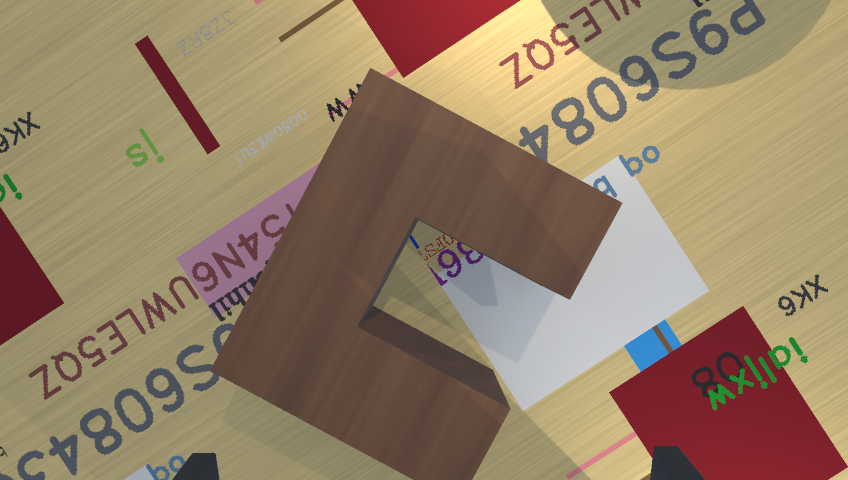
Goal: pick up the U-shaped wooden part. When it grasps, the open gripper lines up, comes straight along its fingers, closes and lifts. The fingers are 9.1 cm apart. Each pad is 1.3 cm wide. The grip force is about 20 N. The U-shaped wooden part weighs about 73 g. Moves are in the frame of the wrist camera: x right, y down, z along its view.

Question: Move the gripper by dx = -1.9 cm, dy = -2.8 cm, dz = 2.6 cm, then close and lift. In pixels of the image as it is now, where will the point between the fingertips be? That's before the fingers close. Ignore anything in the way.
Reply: (358, 321)

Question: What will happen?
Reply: It's held firmly, and lifts cleanly.

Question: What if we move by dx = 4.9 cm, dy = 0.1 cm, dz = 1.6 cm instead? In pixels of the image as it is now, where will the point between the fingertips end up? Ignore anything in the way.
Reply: (637, 449)

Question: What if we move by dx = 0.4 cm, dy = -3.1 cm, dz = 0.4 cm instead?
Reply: (452, 325)
